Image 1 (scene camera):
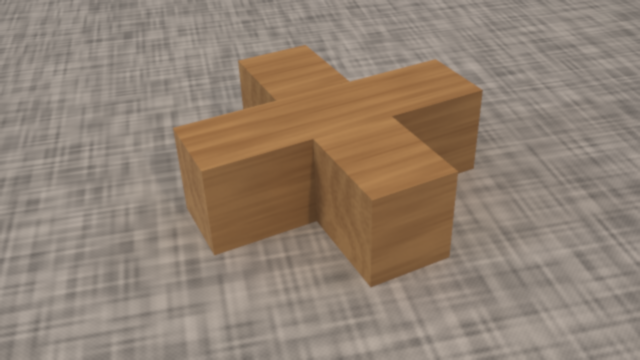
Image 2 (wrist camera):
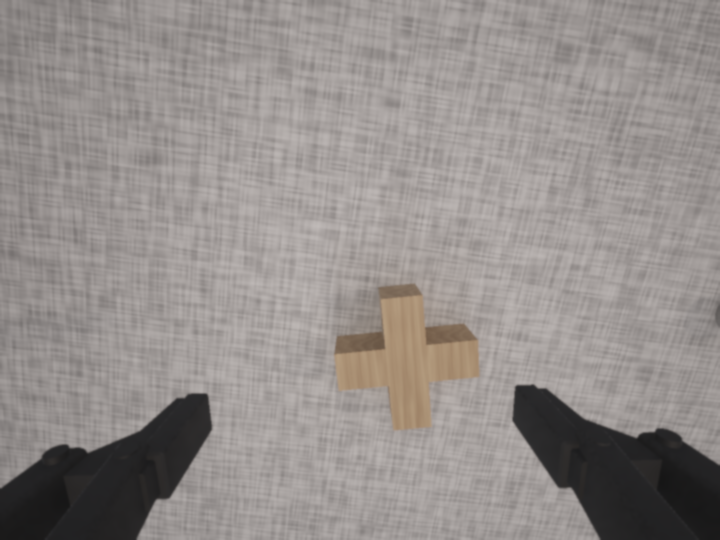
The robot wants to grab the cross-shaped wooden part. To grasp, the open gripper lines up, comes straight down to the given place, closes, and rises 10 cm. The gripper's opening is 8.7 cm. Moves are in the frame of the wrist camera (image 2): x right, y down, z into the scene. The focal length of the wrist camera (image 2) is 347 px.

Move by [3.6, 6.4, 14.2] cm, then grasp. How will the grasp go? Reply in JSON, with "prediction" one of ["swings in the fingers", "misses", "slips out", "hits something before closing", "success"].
{"prediction": "misses"}

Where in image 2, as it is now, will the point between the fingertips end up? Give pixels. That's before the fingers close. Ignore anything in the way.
[412, 418]

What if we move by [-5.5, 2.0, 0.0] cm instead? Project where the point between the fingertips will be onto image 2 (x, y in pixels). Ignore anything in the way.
[172, 475]

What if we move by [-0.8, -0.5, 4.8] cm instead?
[342, 351]

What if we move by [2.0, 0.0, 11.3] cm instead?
[393, 334]

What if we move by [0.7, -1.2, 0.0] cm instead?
[387, 365]
